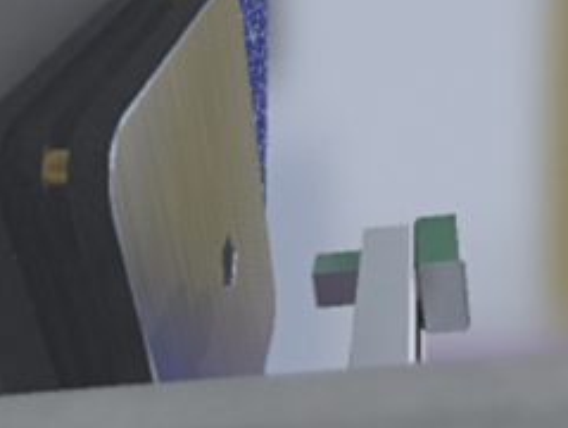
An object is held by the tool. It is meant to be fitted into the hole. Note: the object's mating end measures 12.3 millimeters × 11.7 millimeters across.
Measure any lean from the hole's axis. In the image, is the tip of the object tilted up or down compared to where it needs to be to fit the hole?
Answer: down

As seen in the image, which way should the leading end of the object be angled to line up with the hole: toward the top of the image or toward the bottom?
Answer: top

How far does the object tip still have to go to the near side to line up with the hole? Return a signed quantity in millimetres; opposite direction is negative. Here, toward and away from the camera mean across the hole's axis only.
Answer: -4.6

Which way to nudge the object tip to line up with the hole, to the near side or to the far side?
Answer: Far side

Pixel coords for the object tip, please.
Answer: (316, 283)

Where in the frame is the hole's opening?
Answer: (229, 262)

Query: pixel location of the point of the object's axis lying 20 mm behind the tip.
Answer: (408, 275)

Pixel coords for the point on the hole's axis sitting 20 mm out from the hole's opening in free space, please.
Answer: (318, 262)

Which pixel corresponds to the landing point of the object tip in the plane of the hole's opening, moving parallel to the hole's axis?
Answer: (223, 283)

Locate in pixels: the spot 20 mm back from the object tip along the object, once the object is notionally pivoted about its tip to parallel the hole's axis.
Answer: (408, 284)
